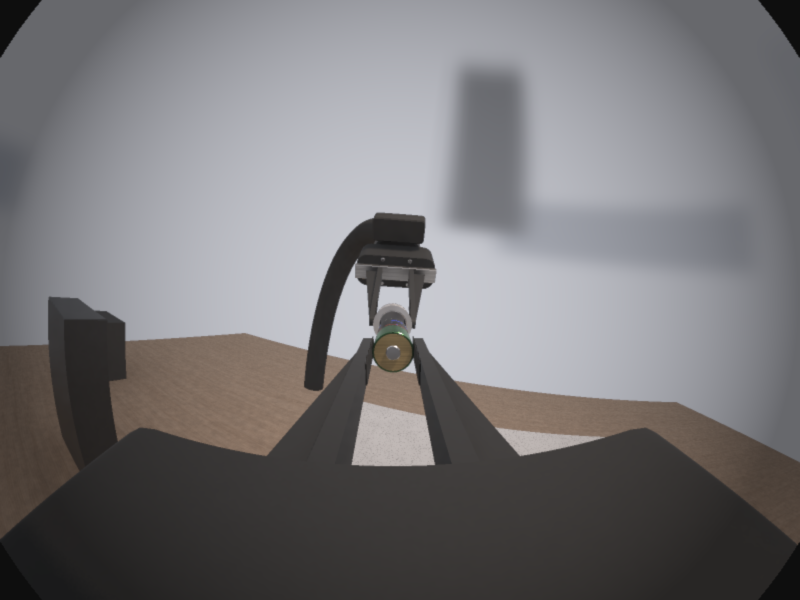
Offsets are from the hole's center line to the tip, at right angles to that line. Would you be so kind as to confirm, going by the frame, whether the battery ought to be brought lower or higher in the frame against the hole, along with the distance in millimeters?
Higher, 2.0 mm
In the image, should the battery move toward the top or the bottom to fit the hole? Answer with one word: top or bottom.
top
